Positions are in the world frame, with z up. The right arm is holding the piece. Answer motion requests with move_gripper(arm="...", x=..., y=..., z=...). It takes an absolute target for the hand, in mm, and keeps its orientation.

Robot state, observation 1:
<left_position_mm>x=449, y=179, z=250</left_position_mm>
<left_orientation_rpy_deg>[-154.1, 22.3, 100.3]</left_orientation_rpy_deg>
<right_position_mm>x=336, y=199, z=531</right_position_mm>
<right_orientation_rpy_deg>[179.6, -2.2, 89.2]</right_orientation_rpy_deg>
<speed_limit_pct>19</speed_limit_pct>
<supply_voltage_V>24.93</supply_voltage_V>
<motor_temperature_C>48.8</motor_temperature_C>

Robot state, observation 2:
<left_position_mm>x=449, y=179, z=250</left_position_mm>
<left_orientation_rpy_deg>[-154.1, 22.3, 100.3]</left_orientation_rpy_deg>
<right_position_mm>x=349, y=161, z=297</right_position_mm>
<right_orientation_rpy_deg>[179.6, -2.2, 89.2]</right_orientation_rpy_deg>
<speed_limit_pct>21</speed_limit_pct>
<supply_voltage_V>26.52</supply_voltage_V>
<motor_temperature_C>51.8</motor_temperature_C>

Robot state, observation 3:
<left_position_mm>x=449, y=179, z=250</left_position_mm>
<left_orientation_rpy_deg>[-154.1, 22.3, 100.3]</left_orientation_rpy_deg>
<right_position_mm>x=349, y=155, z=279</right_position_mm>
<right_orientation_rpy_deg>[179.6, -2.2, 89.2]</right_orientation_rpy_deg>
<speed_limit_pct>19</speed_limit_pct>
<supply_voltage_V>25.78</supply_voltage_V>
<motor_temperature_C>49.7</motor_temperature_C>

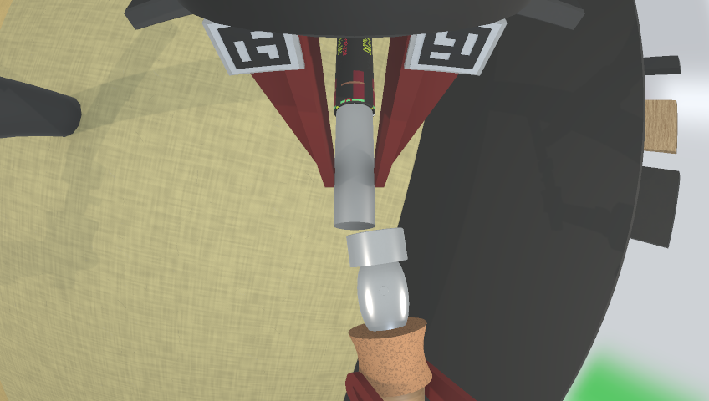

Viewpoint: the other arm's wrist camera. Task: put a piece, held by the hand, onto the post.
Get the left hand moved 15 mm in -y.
move_gripper(arm="left", x=449, y=164, z=250)
